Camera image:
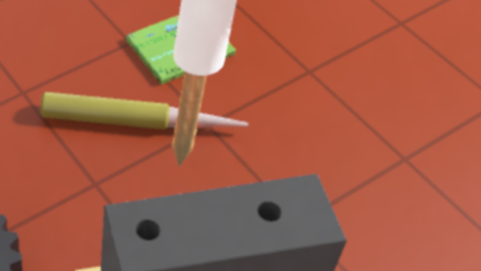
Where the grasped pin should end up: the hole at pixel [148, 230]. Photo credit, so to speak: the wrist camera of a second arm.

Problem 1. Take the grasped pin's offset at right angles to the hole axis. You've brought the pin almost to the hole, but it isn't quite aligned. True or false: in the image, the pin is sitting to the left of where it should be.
False
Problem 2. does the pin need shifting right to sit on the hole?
no
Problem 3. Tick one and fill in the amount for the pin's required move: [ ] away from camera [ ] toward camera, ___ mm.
Toward camera, 11.5 mm
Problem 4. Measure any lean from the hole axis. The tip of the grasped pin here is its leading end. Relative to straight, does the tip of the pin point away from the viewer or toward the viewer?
toward
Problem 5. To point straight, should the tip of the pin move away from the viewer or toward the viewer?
away
